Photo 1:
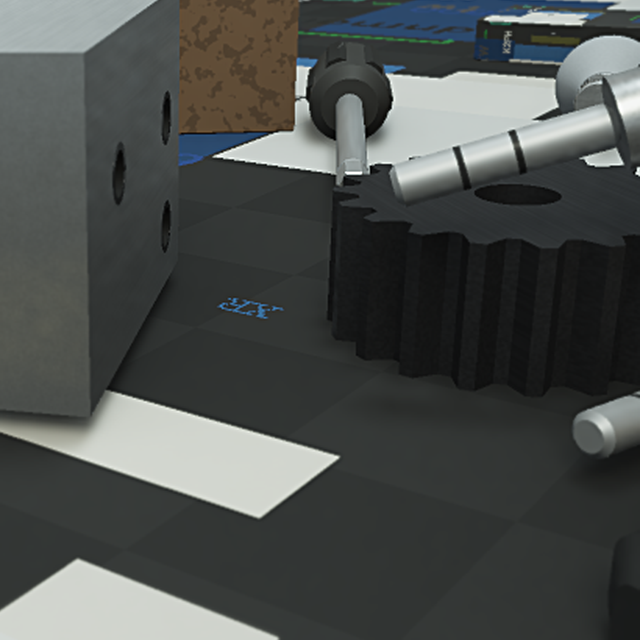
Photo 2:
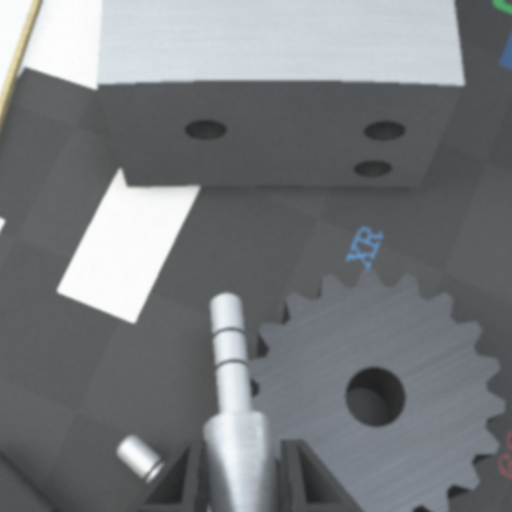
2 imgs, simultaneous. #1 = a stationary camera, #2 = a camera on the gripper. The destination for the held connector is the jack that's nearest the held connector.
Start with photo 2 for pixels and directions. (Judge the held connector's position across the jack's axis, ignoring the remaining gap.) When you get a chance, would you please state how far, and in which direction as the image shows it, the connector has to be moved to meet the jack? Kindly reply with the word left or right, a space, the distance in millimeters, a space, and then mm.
left 4.3 mm

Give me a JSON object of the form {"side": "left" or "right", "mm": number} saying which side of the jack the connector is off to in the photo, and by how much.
{"side": "right", "mm": 4.3}

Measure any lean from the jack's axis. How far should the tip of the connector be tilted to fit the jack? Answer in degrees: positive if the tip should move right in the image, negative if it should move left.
+4.0°

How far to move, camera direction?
1.7 mm toward the camera.

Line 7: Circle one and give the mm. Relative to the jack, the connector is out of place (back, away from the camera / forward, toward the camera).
Back, away from the camera, 1.7 mm

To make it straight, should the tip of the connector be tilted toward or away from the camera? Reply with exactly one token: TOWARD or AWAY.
TOWARD
